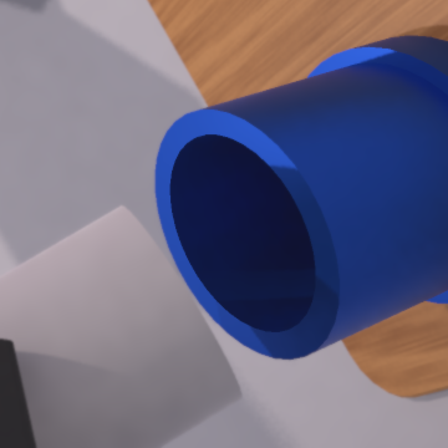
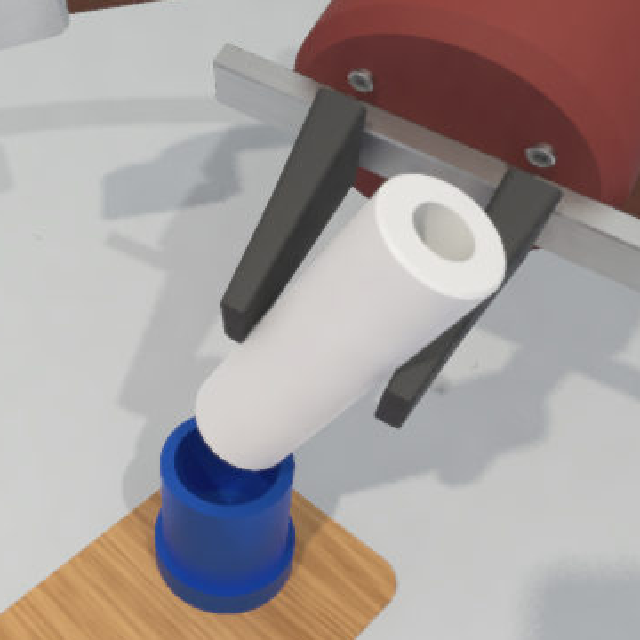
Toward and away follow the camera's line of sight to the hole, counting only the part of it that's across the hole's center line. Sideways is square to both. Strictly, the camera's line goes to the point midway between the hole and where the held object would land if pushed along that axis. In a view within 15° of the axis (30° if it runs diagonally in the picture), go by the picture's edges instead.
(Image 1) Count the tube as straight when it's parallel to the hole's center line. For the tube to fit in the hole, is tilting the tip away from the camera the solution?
Yes
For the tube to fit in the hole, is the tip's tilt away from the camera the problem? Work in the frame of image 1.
No
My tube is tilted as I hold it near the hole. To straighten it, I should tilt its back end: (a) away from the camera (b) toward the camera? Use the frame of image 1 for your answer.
b
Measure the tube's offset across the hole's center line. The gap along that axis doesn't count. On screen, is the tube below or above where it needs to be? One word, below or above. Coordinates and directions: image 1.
below
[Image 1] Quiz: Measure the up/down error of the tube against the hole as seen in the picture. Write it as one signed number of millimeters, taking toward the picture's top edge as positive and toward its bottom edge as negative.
-4.3 mm
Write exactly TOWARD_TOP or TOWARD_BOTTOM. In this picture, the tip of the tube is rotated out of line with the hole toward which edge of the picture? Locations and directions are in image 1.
TOWARD_TOP
